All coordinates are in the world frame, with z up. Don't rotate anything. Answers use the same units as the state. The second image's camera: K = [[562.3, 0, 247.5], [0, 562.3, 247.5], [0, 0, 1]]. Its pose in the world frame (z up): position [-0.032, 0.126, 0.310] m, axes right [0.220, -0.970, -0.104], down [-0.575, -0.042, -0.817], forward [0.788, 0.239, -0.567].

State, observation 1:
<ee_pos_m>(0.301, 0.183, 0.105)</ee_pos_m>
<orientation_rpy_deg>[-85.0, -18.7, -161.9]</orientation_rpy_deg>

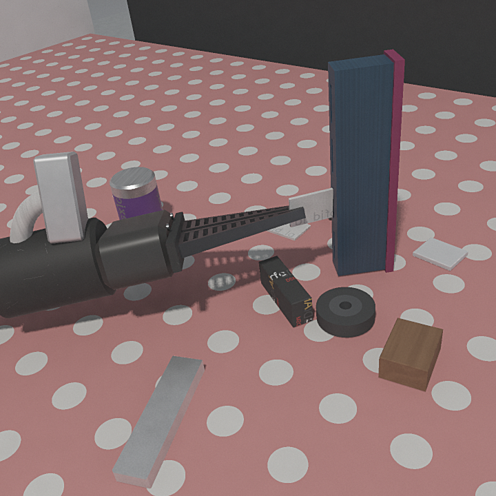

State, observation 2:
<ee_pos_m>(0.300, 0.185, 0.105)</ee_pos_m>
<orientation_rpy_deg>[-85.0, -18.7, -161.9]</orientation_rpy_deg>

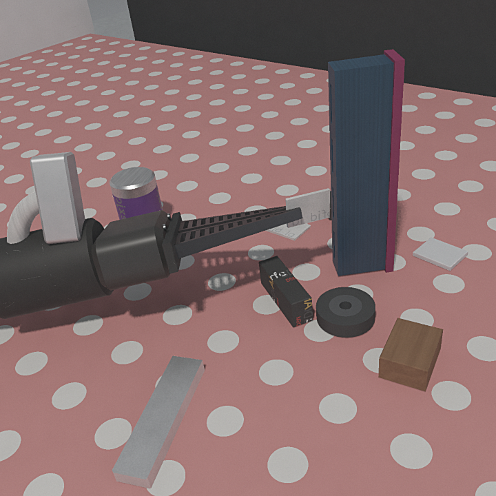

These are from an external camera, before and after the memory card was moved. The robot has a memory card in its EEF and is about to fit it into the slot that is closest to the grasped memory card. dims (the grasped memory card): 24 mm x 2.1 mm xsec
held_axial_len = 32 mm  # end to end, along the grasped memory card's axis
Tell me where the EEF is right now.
(0.300, 0.185, 0.105)

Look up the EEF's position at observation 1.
(0.301, 0.183, 0.105)
